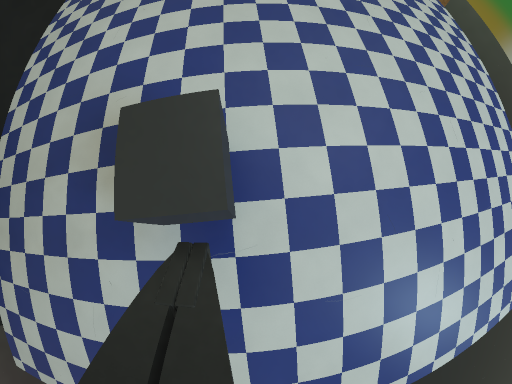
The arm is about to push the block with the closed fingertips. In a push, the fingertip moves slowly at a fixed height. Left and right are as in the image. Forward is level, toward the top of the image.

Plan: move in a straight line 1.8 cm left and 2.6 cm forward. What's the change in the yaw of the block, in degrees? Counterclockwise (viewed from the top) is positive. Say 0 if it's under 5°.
-13

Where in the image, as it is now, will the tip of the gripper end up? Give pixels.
[163, 202]

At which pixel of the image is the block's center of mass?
[183, 169]

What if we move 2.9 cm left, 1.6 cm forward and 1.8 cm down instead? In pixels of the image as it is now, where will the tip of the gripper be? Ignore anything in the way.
[156, 222]

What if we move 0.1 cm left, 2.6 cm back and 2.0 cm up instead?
[184, 316]

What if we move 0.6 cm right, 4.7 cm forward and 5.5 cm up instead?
[181, 110]

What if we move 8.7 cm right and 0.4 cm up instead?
[362, 251]

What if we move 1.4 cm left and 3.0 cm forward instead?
[171, 194]
